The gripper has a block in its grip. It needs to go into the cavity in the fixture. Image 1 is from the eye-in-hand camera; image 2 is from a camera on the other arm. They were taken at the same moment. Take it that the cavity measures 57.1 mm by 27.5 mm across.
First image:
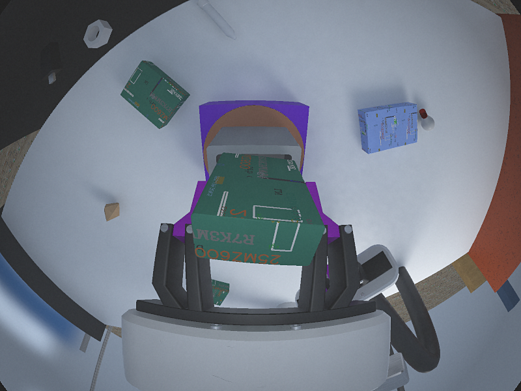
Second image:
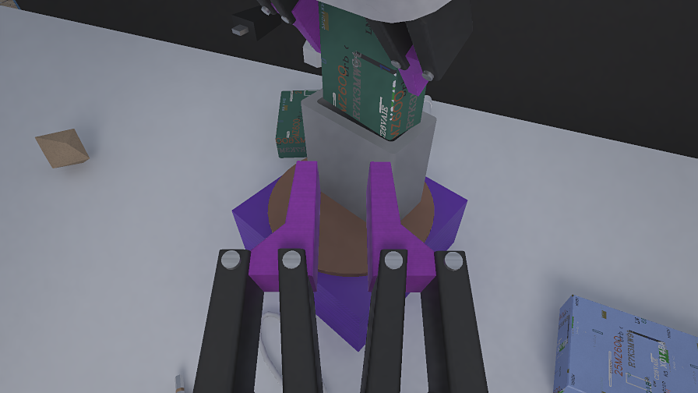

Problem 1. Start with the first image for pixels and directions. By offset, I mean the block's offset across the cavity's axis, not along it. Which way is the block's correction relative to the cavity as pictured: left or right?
Left
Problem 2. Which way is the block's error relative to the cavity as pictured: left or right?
Right
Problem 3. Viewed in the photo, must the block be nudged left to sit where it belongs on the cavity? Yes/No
Yes
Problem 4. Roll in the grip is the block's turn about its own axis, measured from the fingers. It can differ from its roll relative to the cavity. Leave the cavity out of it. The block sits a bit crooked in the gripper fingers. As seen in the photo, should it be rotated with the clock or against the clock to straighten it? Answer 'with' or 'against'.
against
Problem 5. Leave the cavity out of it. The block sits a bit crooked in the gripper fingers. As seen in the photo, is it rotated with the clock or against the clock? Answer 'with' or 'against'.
with
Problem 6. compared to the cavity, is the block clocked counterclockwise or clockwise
clockwise
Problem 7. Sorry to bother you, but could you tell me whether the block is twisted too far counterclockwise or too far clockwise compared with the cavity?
Clockwise
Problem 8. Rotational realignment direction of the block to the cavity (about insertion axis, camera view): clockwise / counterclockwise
counterclockwise
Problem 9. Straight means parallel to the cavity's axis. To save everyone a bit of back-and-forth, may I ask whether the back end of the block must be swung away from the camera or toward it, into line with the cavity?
Away
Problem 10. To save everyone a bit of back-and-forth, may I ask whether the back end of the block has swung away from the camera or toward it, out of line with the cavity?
Toward
